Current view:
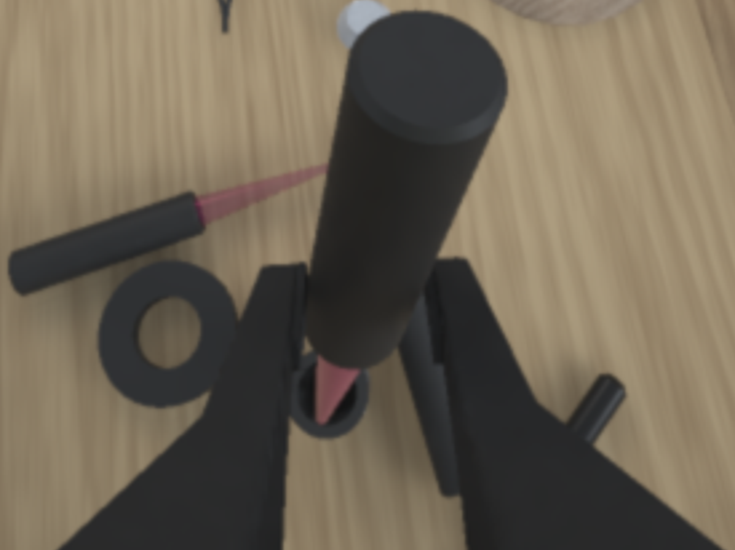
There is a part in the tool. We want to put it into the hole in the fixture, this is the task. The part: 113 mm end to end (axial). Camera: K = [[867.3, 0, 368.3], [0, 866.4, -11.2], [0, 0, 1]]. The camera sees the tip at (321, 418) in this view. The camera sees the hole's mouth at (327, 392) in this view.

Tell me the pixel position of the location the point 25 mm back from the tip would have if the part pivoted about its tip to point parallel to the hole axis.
(312, 429)
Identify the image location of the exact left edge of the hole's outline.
(297, 392)
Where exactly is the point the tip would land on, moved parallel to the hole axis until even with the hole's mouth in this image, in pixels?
(336, 399)
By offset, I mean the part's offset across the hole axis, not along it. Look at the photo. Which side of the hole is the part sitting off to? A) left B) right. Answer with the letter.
B
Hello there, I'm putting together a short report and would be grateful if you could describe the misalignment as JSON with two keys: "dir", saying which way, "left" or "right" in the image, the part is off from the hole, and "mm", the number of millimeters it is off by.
{"dir": "right", "mm": 2.3}
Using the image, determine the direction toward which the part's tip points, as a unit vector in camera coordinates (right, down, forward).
[-0.13, 0.65, 0.75]
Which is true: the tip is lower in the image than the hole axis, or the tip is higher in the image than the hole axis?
lower
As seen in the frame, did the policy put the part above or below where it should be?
Below
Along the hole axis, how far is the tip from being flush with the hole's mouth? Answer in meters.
Can't tell exactly when looking along the axis: probably 0.0600 to 0.0860 m. A look from the side would help.
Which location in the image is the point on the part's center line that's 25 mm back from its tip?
(334, 375)
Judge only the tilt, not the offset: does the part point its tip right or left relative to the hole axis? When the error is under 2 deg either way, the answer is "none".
left
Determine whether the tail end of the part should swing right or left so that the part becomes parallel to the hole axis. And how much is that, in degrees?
8 deg left
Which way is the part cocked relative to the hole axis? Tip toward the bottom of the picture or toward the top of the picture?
down
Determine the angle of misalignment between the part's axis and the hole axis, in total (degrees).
20
